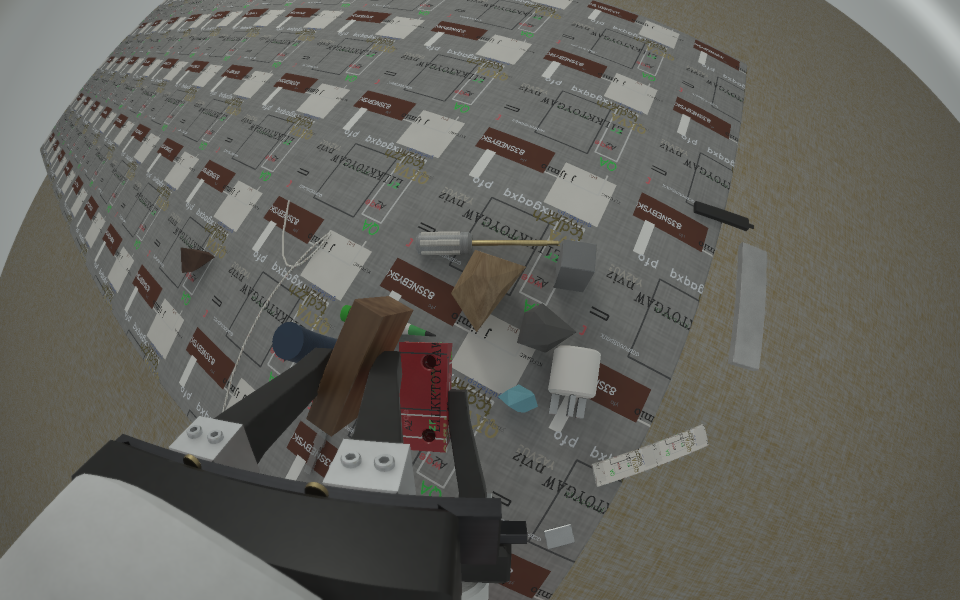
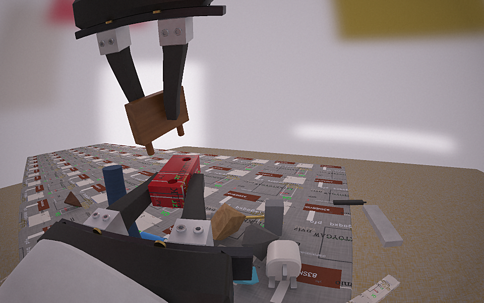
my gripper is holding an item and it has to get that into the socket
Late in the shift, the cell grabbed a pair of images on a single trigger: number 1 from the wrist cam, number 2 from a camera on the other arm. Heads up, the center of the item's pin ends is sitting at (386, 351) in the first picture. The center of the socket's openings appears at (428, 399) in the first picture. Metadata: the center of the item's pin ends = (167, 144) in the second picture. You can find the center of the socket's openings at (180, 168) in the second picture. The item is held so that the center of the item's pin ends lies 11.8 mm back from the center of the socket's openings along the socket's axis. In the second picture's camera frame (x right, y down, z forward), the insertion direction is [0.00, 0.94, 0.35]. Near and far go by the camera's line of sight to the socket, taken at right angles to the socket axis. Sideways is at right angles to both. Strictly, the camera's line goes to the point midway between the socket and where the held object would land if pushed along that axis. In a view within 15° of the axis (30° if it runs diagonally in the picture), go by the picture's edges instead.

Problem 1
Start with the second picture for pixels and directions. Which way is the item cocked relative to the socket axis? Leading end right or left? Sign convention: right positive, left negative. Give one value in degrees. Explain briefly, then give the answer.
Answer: Leading end at (167, 144)
30 mm back along its center line: (159, 110)
If it were straight, that would be at (163, 109)
The difference has a component of 4.7 px left
At about 1.21 px/mm, that's 4.7 / 1.21 = 3.9 mm
Its tail end leans asin(3.9 / 30) = 7° that way, so its leading end points right
So: 7

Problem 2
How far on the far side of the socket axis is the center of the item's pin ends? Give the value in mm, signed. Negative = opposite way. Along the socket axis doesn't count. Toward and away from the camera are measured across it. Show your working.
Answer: The second picture: leading end at (167, 144), socket at (180, 168)
The first picture: leading end at (386, 351), socket at (428, 399)
Let g be the gap along the axis, d the offset away from the second picture's camera, and s the offset to the right in the second picture
s ≈ -7.5 mm
In the second picture it looks 22.4 mm out along the axis: 0.91 g + 0.42 d + 0.01 s = 22.4
In the first picture it looks -29.1 mm across the axis (down is positive): -0.95 d + 0.3 s = -29.1
Solving: g = 11.7 mm, d = 28.3 mm
So: 28.3

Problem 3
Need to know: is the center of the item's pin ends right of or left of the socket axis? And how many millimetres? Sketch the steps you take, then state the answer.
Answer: Leading end at (167, 144), socket at (180, 168)
Gap along the axis ≈ 11.8 mm
Pushed straight in, it lands at (169, 156)
Its miss has a component of 9.1 px left
Scale that way ≈ 1.21 px/mm
Offset = 9.1 / 1.21 = 7.5 mm
So: Left, 7.5 mm

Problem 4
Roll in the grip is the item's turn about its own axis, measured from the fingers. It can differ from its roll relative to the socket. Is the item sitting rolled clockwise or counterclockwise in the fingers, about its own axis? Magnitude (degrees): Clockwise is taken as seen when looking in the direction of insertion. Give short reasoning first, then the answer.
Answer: Across its leading end, its midline runs from (148, 155) to (183, 133)
Square in the fingers, that would run from (158, 156) to (174, 133)
So it's rolled about 27° clockwise
So: Clockwise, 27°

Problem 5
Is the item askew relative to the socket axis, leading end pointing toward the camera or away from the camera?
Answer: Away

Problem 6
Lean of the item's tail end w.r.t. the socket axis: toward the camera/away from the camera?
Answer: Toward

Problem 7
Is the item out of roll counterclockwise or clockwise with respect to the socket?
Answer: Clockwise

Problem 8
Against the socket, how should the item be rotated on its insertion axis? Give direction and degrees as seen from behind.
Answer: Anticlockwise 28°
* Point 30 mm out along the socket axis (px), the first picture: (413, 410)
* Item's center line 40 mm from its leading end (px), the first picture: (345, 369)
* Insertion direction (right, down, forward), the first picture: [0.07, 0.10, 0.99]
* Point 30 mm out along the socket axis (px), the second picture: (175, 129)
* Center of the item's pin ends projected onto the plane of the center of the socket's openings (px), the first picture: (394, 350)
